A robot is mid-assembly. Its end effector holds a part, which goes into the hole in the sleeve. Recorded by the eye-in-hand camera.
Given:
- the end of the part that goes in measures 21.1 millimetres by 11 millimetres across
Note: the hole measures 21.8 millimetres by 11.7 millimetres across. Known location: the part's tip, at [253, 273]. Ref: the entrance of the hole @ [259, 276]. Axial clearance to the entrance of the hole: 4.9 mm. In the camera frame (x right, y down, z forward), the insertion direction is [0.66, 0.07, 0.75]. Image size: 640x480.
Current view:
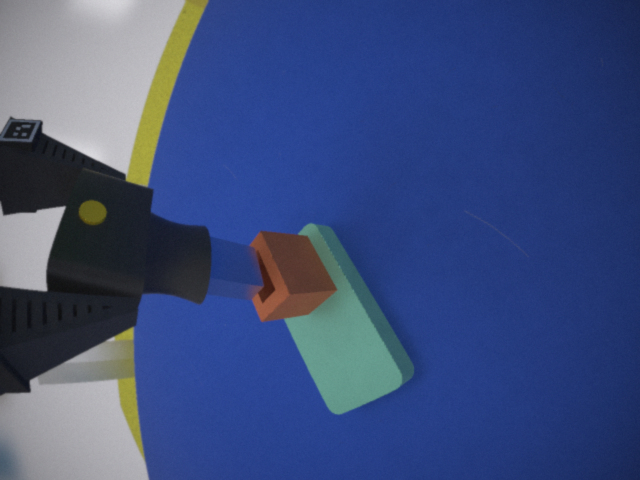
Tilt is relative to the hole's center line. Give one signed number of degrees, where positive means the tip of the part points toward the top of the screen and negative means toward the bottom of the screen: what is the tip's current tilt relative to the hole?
-9

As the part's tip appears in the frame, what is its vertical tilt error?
Tip tilted down

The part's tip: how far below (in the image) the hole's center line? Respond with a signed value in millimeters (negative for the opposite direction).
-1

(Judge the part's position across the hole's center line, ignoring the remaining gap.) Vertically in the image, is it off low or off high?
High

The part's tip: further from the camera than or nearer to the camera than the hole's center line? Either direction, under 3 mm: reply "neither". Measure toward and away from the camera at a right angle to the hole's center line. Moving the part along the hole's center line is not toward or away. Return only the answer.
neither

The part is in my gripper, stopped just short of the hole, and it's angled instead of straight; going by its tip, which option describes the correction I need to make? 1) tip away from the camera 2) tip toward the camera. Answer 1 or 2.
1

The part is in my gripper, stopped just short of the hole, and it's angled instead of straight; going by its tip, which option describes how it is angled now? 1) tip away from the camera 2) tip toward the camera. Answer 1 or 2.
2

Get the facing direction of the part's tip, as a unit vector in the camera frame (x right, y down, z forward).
[0.73, 0.22, 0.64]

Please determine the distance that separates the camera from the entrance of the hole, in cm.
13.5 cm

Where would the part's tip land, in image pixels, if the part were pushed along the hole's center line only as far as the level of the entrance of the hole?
[262, 273]

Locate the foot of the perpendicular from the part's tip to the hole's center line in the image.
[251, 276]
